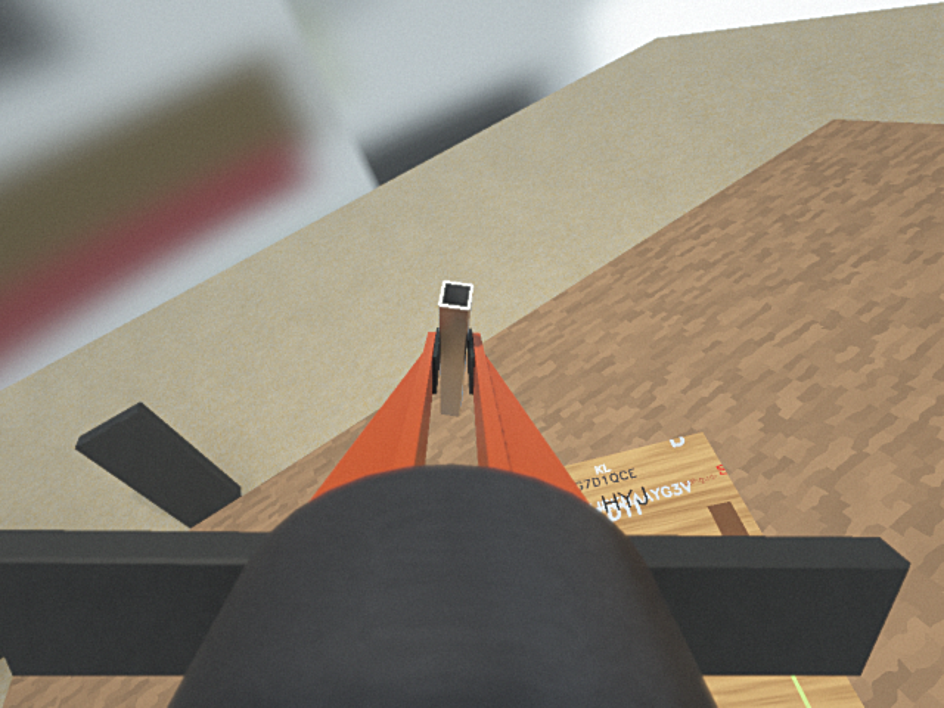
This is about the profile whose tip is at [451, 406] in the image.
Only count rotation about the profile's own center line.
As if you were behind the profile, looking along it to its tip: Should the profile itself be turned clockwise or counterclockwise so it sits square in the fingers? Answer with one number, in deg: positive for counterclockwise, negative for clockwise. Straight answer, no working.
7

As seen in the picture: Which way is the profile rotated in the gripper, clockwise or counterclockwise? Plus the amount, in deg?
Clockwise, 7°
